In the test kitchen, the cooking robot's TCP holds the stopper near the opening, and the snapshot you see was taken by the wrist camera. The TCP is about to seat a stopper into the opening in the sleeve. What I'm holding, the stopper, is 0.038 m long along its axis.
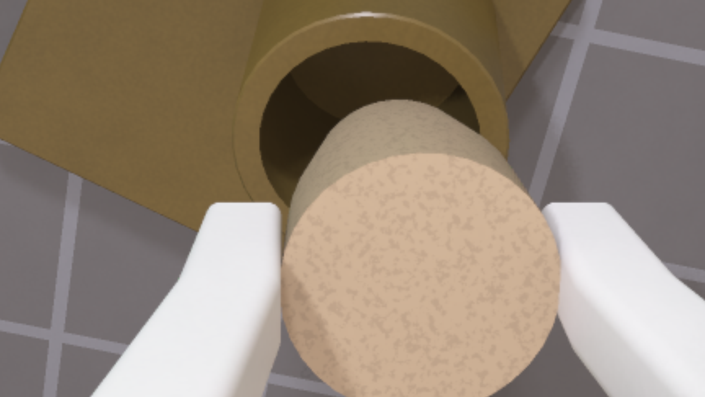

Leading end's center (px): x=396, y=182
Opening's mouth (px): x=369, y=144
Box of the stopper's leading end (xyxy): [312, 99, 481, 261]
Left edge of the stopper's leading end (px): x=311, y=179
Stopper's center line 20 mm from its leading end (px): x=407, y=232
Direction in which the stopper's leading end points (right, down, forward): [0.00, -0.34, 0.94]
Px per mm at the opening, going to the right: 7.2
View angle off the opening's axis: 26 degrees
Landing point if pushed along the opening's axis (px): x=397, y=170
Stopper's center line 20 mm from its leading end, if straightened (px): x=394, y=256

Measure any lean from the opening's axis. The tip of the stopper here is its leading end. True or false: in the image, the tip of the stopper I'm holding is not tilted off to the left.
False

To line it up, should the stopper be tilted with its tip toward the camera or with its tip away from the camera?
Tilt it 10° with its tip toward the camera.

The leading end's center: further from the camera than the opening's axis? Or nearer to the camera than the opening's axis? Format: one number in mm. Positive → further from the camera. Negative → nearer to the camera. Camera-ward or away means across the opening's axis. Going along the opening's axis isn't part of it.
4
